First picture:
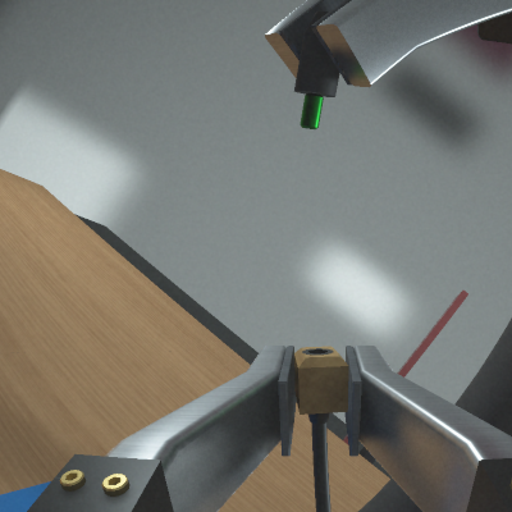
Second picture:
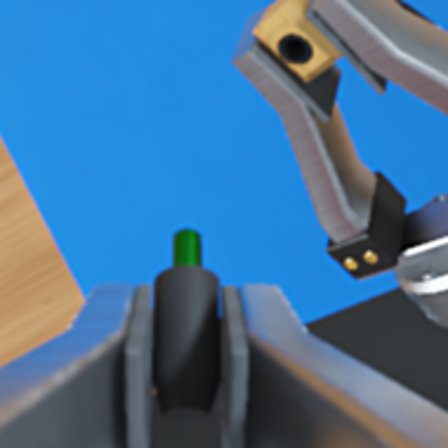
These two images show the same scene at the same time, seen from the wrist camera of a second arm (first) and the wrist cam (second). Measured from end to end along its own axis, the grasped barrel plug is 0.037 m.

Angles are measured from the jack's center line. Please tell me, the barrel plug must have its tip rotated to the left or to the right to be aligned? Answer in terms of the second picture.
To the right.
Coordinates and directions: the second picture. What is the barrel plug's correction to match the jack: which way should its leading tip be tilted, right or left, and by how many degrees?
Right, 22 degrees
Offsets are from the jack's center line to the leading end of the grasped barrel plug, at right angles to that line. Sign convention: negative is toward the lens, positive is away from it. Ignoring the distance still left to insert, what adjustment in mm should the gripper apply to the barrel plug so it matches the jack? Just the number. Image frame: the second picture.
-1
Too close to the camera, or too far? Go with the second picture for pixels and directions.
Too far.
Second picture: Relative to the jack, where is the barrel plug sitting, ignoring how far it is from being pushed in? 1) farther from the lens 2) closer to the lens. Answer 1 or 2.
1
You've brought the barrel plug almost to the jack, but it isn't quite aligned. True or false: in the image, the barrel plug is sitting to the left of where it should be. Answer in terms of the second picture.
True
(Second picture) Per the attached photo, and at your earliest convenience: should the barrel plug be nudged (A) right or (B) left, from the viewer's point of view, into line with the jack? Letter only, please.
A
